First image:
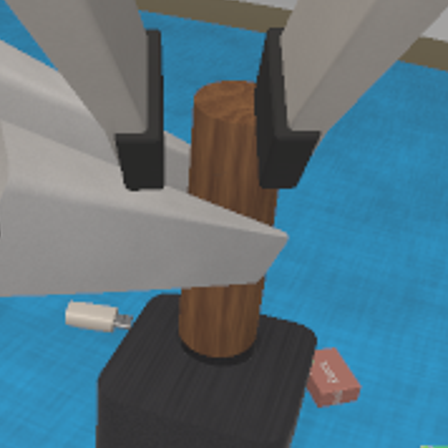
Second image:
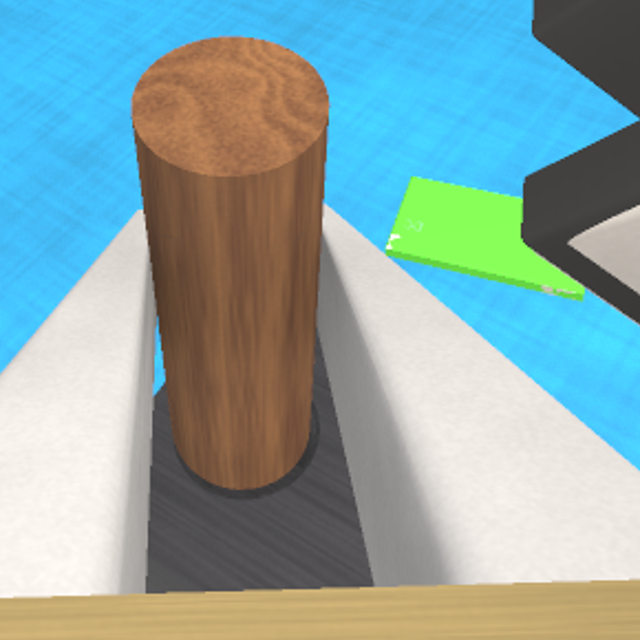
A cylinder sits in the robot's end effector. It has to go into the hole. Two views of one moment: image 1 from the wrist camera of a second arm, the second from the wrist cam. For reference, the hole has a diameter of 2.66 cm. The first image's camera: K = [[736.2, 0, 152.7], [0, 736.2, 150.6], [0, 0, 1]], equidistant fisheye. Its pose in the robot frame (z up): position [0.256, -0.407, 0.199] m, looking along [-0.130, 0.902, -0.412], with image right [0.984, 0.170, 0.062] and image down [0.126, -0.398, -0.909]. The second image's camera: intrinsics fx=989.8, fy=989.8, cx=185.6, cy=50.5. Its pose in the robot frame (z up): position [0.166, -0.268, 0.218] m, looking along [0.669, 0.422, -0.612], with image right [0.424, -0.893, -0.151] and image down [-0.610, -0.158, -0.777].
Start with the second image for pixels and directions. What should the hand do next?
Swing the cylinder's top 5.1° left and 4.3° farther from the camera, pivoting on its tip. Move the cylinder 1 mm right and 1 mm farther from the camera. Then guide it straight in.
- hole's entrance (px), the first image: [218, 338]
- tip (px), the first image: [217, 329]
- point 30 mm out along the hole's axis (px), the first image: [229, 265]
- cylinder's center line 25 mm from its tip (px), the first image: [224, 272]
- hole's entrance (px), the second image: [245, 427]
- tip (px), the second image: [240, 420]
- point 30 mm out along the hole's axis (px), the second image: [226, 334]
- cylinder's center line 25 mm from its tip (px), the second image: [238, 349]
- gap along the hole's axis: 4 mm
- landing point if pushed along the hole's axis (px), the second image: [242, 431]
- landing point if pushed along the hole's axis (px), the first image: [216, 338]
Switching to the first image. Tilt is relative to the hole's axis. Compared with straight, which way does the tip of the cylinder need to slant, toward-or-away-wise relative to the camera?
Toward the camera
